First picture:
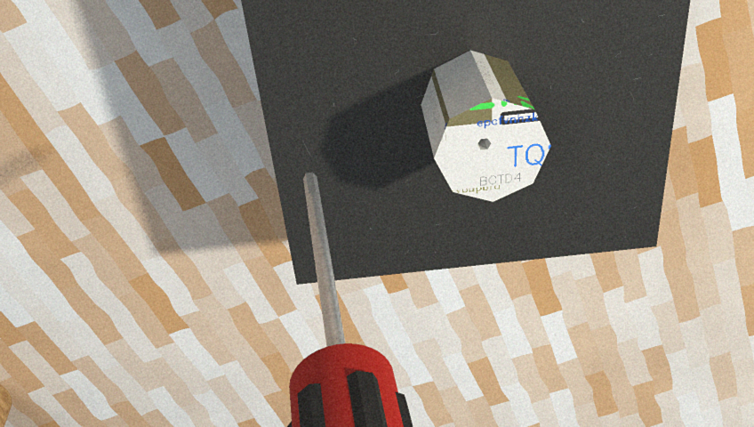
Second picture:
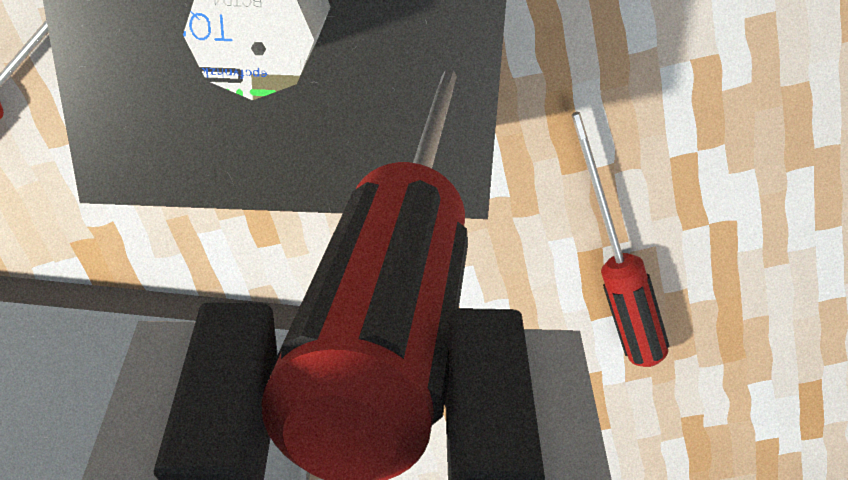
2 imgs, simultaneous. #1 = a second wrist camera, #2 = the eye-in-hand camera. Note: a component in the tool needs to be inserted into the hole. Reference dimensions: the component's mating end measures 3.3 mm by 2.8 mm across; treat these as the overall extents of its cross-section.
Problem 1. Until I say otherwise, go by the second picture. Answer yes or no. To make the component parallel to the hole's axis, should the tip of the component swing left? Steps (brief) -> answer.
Tip at (449, 75)
50 mm back along its center line: (422, 165)
If it were straight, that would be at (453, 167)
The difference has a component of 29.5 px left
At about 5.96 px/mm, that's 29.5 / 5.96 = 4.9 mm
Its rear end leans asin(4.9 / 50) = 6° that way, so its tip points right
So: Yes

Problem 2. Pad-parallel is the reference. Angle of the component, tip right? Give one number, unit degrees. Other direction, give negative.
+8

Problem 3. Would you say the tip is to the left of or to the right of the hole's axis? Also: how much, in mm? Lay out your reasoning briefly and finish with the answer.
Tip at (449, 75), hole at (258, 48)
Gap along the axis ≈ 10.0 mm
Pushed straight in, it lands at (448, 62)
Its miss has a component of 185.9 px right
Scale that way ≈ 4.41 px/mm
Offset = 185.9 / 4.41 = 42.2 mm
So: 42.2 mm right

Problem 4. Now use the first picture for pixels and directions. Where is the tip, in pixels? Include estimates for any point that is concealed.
(309, 177)

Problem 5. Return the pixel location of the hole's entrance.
(484, 144)

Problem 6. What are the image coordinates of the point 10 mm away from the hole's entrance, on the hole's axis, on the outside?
(491, 163)

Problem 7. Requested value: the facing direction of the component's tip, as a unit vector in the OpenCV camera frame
[-0.15, -0.52, 0.84]

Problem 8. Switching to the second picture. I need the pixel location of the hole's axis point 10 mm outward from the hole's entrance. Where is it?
(249, 61)

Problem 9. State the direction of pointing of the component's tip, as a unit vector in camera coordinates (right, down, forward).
[0.12, -0.47, 0.87]

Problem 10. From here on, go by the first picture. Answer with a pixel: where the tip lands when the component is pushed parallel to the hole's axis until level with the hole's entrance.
(311, 157)

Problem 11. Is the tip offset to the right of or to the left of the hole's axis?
Left

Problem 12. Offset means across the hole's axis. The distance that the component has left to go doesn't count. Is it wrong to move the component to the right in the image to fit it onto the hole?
No
